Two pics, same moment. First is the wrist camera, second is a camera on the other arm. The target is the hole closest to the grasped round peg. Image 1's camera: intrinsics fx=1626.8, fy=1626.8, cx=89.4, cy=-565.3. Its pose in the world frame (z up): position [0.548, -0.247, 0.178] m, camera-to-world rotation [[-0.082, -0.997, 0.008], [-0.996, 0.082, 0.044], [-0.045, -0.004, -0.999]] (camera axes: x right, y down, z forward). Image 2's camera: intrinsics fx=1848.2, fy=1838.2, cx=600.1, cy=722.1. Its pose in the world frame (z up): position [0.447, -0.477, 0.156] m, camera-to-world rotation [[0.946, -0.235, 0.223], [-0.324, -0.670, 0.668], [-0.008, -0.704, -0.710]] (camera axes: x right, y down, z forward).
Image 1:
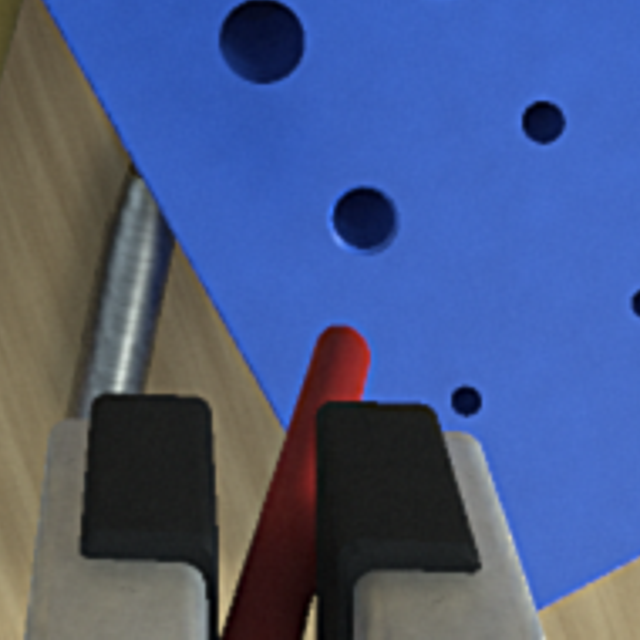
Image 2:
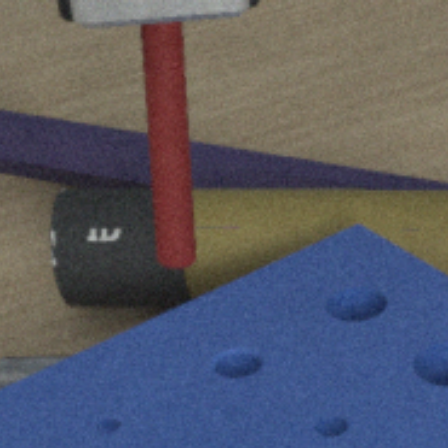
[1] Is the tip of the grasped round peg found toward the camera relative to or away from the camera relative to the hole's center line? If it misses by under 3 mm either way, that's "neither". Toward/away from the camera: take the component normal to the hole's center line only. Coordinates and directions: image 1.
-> away
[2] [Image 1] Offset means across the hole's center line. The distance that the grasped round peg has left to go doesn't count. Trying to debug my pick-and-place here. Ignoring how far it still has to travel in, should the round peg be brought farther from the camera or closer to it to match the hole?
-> Closer
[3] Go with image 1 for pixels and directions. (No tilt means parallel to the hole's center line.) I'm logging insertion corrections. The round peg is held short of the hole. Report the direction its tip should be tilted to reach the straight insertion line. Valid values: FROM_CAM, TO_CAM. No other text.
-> TO_CAM
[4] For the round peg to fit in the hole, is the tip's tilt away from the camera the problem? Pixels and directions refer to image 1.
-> Yes
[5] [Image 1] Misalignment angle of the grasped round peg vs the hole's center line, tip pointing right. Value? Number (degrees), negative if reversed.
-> 11
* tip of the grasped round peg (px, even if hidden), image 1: (343, 351)
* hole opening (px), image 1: (363, 220)
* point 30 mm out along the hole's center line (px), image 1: (408, 394)
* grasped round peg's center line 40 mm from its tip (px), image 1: (275, 591)
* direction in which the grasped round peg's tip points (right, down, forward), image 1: [0.27, 0.12, 0.96]
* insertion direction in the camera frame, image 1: [0.04, 0.00, 1.00]
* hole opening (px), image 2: (237, 362)
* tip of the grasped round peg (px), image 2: (177, 264)
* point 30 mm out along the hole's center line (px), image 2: (201, 160)
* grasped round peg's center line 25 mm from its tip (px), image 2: (164, 67)
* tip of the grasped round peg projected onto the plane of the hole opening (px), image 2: (194, 353)
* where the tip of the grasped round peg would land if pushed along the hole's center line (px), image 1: (328, 273)
